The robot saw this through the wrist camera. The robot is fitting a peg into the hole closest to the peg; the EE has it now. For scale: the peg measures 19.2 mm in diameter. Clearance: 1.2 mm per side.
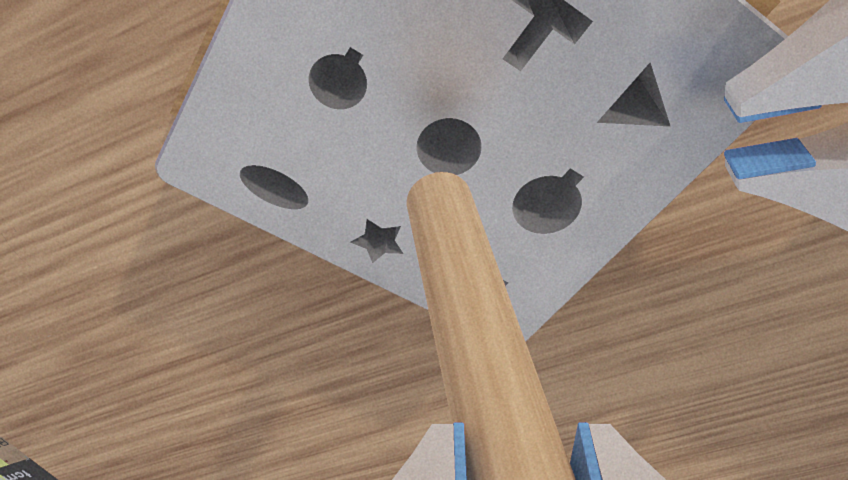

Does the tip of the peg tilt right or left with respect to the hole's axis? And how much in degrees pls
8° left
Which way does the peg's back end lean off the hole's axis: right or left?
right
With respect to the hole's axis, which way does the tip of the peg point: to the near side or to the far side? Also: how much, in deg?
0°
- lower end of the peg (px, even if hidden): (437, 196)
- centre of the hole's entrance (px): (449, 147)
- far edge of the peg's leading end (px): (438, 218)
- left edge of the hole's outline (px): (416, 148)
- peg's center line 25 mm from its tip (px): (452, 247)
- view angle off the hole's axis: 28°
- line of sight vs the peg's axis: 34°
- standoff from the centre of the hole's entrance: 29 mm
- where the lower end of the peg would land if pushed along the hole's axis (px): (437, 149)
